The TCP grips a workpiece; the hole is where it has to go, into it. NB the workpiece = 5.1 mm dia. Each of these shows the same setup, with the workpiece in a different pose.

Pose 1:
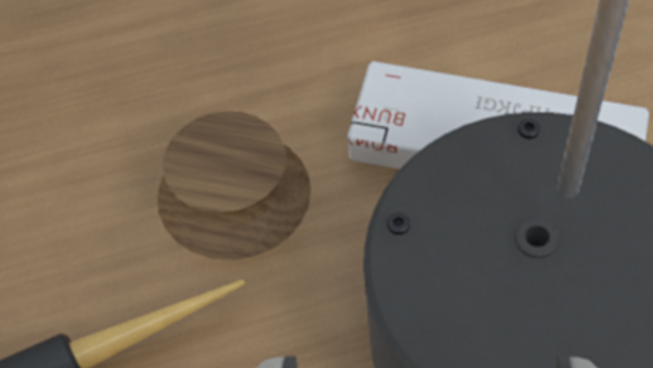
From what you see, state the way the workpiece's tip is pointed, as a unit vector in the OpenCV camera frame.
[-0.01, 0.43, 0.90]

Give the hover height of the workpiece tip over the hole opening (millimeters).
19.4

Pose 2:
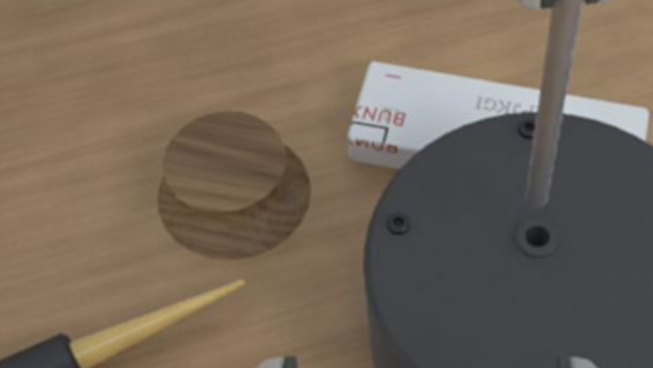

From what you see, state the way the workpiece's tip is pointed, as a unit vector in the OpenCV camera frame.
[0.01, 0.44, 0.90]

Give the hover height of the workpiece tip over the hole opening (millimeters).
17.2

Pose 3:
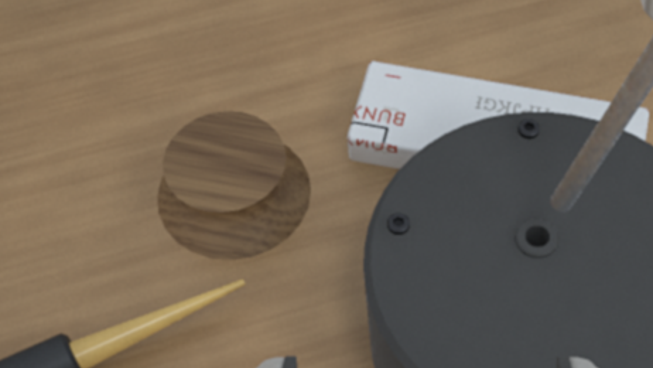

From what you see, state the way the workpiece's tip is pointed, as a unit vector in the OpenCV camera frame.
[-0.23, 0.41, 0.88]

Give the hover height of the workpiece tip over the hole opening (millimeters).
19.1

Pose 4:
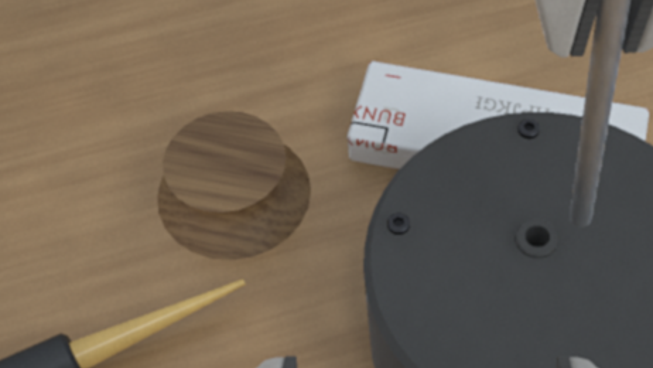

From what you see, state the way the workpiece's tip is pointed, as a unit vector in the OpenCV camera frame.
[0.07, 0.36, 0.93]

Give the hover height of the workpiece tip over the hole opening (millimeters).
15.8
